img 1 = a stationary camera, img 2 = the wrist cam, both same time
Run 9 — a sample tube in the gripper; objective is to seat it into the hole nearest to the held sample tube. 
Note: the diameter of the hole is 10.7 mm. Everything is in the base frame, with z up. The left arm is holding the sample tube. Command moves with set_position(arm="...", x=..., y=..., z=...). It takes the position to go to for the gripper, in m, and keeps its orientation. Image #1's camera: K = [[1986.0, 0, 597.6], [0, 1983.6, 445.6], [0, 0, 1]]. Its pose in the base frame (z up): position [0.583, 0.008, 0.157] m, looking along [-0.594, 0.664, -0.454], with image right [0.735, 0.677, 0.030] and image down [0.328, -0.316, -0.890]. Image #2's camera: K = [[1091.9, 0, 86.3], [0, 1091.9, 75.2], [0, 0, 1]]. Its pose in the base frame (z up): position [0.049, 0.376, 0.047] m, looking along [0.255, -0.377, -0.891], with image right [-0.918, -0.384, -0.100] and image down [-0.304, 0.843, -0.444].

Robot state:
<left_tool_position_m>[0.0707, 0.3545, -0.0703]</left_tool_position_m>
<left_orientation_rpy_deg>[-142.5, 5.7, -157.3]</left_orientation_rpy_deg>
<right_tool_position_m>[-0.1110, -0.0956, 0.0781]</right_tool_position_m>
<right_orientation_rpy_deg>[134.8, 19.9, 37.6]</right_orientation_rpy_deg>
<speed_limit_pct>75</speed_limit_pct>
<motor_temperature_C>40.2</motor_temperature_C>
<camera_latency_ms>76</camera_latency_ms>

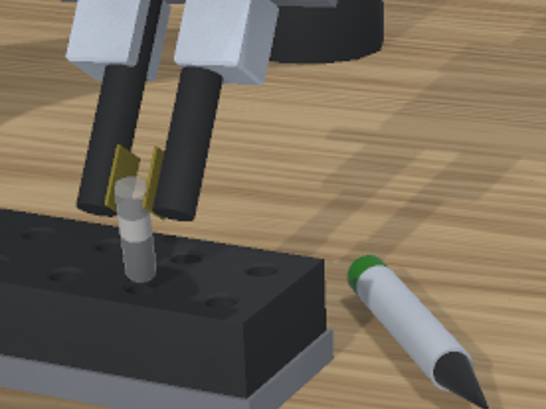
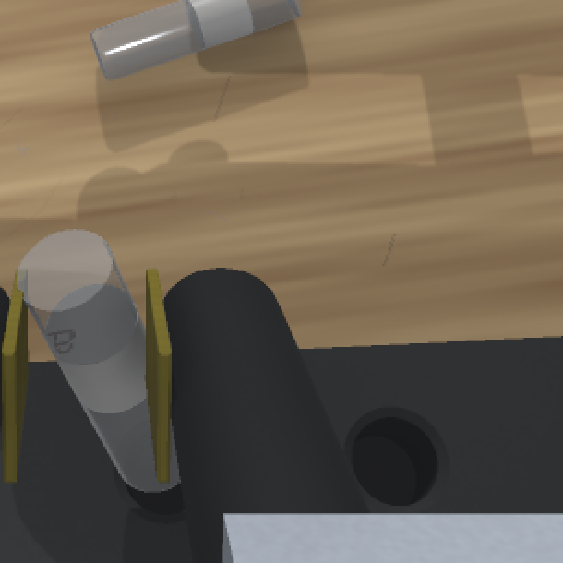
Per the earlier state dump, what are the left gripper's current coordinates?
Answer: [0.0707, 0.3545, -0.0703]
